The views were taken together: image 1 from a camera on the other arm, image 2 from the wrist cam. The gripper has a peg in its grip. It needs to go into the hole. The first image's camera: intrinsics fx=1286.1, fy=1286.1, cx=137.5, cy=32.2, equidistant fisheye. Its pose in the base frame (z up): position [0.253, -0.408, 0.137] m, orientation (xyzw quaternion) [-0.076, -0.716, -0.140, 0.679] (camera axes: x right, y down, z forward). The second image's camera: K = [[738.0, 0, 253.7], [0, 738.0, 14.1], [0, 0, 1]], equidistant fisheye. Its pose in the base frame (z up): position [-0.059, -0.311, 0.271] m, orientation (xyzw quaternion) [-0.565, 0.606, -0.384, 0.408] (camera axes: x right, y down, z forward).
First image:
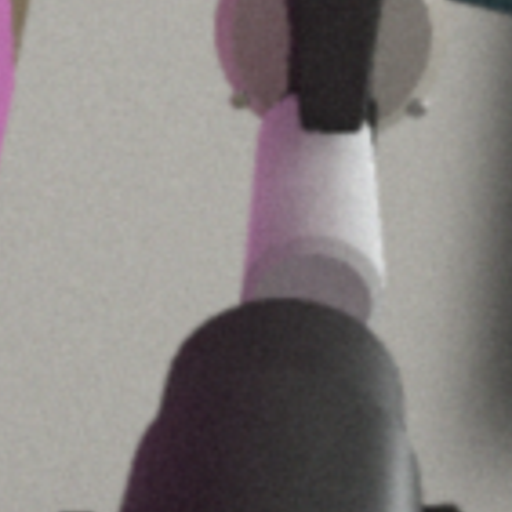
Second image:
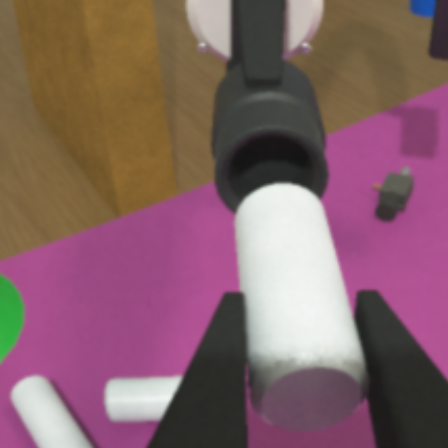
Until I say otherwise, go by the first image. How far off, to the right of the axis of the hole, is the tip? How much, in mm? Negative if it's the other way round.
+3.1
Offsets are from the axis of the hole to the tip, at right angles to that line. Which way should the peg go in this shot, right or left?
It should go left.
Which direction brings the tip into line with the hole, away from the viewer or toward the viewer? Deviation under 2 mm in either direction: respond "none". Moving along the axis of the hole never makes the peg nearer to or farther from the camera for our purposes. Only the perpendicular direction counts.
none
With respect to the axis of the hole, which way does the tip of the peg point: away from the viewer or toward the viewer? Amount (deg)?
away, 3°
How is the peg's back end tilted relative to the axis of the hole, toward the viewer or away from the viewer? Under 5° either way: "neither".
neither
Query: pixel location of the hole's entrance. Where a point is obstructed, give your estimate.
[283, 400]
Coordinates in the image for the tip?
[312, 305]
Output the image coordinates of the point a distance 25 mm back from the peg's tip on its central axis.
[313, 227]
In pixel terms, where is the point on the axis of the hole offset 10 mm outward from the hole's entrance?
[287, 361]
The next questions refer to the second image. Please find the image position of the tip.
[279, 217]
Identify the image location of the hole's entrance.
[271, 178]
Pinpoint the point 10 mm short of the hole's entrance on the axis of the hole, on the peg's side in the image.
[273, 196]
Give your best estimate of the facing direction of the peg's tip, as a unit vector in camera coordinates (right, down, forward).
[-0.07, -0.31, 0.95]
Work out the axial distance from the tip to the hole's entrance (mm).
25.3 mm
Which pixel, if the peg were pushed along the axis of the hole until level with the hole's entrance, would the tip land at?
[274, 168]
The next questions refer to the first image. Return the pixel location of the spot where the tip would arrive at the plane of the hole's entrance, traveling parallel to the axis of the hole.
[307, 397]
